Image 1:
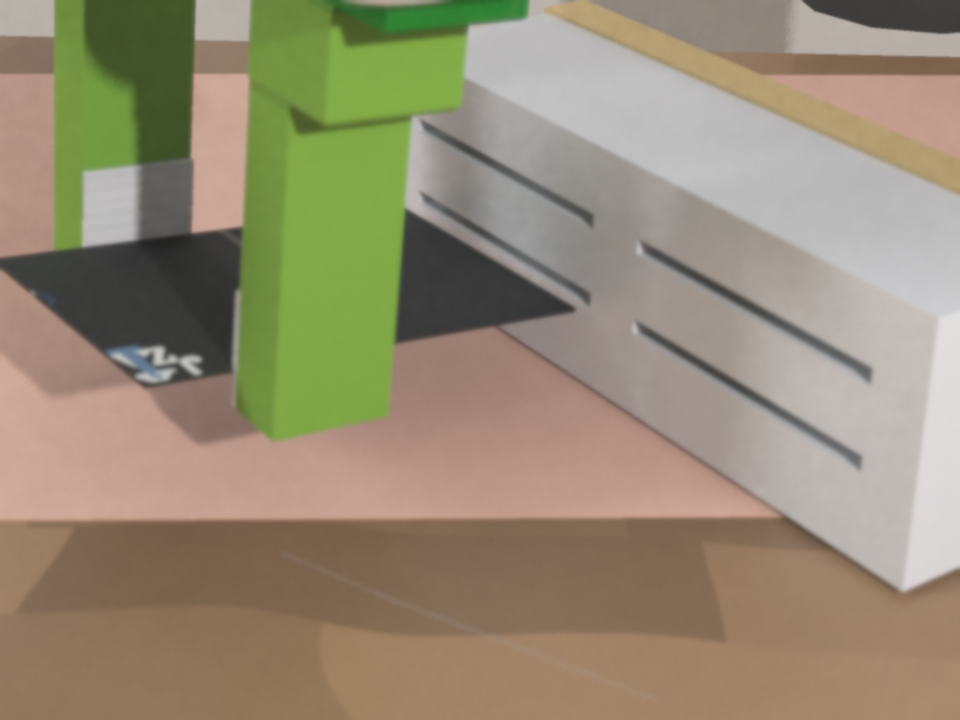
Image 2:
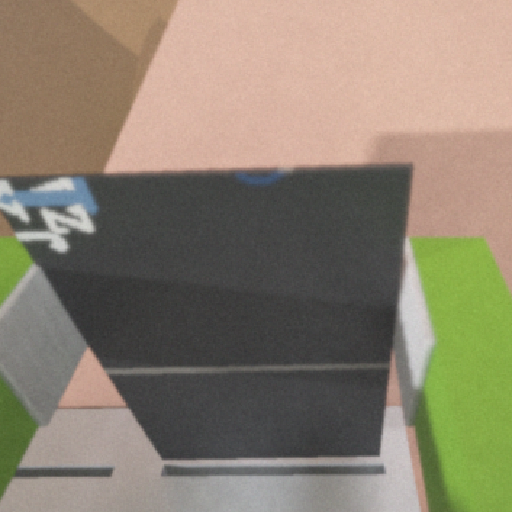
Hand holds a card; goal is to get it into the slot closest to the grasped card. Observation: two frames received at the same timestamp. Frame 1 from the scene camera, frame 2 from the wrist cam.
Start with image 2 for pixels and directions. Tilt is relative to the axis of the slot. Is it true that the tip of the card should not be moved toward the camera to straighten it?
No
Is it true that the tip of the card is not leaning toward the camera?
Yes
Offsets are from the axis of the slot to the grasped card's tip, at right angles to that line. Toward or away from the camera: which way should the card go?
Toward the camera
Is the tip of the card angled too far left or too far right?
Too far right
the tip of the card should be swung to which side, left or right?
left
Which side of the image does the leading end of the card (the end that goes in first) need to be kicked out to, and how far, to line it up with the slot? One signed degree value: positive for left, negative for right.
4°
